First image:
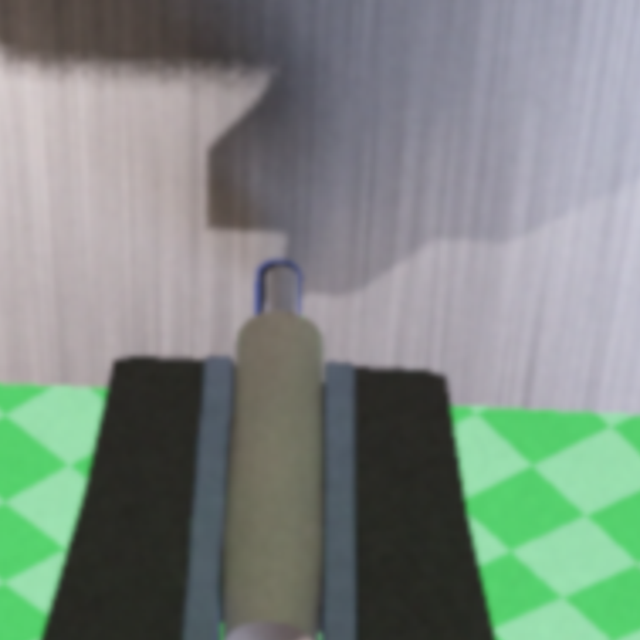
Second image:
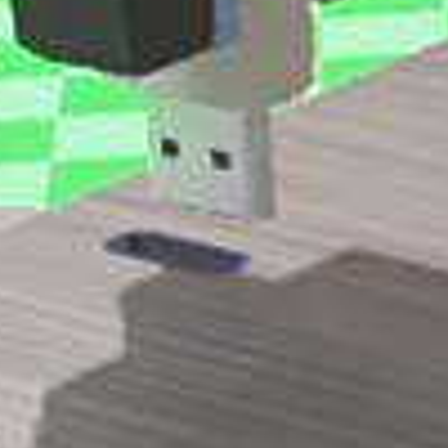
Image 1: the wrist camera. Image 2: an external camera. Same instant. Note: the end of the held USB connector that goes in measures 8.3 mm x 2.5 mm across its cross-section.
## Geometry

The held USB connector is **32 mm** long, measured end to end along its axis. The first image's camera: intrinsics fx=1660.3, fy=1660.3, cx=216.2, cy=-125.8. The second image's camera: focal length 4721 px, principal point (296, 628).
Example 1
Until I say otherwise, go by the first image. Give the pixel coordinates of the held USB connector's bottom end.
(281, 302)
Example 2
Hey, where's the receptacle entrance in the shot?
(277, 302)
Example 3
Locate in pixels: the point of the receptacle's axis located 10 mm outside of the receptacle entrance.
(274, 398)
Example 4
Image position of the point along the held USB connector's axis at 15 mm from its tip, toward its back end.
(276, 457)
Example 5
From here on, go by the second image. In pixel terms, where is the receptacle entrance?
(177, 253)
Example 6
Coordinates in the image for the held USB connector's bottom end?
(216, 205)
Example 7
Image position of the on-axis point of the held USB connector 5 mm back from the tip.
(208, 117)
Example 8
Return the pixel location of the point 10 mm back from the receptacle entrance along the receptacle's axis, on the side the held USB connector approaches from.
(162, 78)
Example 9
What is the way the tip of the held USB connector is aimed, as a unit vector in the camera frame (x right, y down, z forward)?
[0.07, 0.90, 0.42]
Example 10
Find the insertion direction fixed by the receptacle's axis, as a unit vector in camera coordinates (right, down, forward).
[0.07, 0.90, 0.42]
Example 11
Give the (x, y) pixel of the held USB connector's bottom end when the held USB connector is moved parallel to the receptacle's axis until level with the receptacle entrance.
(221, 266)
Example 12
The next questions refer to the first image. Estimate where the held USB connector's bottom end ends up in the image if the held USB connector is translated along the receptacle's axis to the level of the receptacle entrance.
(282, 271)
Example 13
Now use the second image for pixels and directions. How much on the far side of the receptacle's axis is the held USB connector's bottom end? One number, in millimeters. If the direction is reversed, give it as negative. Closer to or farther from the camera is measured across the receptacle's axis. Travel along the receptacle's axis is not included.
-3
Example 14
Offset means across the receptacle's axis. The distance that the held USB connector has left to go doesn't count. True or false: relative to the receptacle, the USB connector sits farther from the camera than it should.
False
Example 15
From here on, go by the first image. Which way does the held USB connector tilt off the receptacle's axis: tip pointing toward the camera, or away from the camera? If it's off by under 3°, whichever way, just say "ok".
ok
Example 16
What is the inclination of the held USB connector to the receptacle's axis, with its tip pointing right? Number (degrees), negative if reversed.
0
